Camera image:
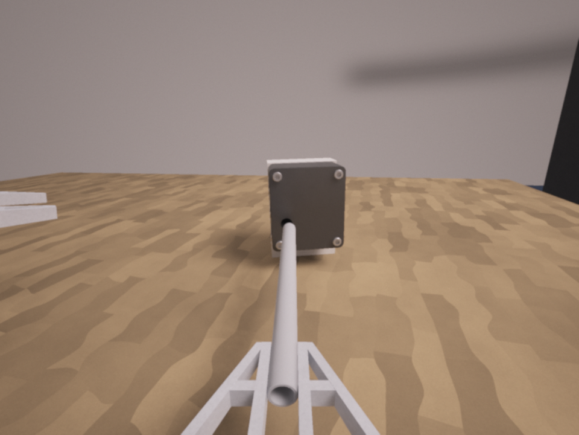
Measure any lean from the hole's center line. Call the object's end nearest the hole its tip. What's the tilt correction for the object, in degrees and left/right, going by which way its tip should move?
6° left
